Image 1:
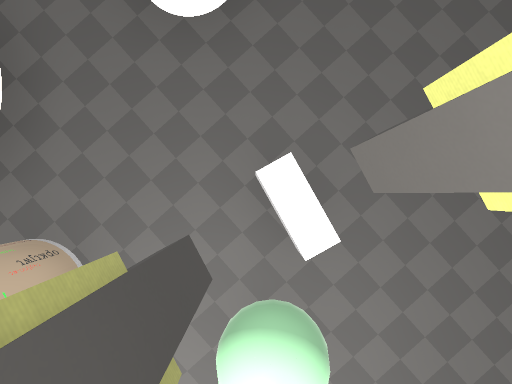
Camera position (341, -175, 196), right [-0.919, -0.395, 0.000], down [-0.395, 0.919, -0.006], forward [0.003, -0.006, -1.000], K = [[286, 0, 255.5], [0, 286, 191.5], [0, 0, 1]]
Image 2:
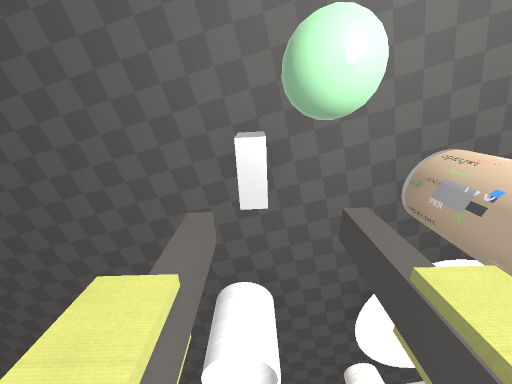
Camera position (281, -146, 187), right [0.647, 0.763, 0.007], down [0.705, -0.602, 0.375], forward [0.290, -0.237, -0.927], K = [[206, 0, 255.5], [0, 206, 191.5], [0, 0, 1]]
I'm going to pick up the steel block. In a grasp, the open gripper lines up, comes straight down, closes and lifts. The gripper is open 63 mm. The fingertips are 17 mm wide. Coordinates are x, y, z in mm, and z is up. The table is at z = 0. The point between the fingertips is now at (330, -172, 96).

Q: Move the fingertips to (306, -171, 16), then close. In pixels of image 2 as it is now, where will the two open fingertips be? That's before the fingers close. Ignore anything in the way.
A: (213, 156) and (288, 153)

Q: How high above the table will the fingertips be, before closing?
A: 16 mm

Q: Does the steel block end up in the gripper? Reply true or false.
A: true

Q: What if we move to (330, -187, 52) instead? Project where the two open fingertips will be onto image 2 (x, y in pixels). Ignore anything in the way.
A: (211, 205) and (298, 203)

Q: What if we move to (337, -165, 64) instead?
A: (239, 200) and (336, 197)

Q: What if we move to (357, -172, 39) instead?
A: (251, 210) and (330, 208)

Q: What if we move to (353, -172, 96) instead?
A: (246, 253) and (363, 250)
